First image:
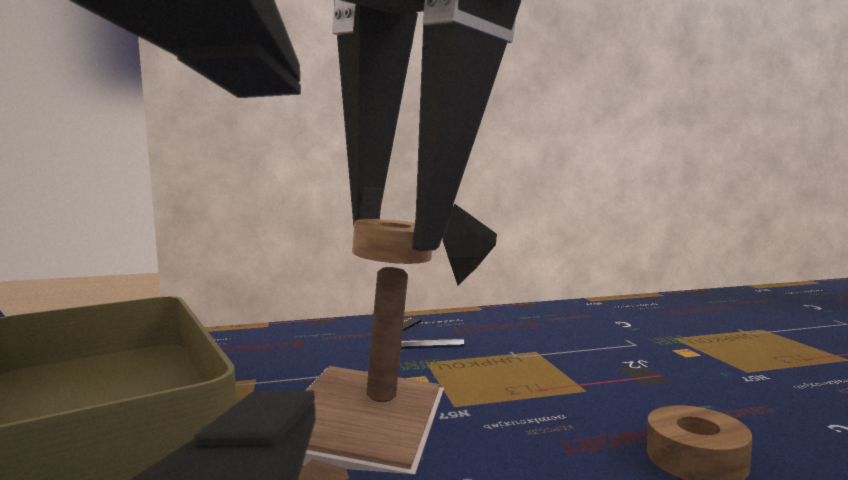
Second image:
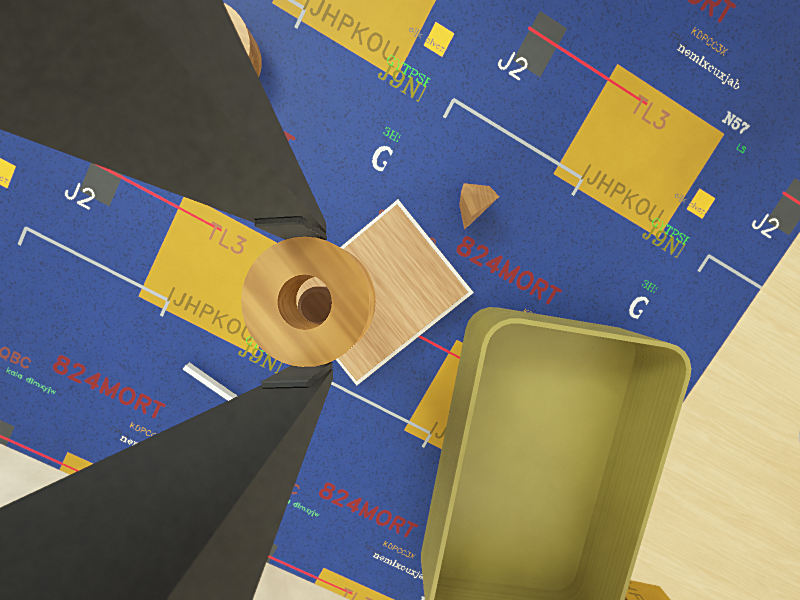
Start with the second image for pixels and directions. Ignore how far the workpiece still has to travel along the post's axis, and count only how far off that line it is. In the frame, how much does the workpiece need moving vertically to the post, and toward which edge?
2.2 mm, toward the bottom edge
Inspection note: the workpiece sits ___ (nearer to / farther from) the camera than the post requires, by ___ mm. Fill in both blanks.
Nearer to, 4.2 mm
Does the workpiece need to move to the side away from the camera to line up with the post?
Yes
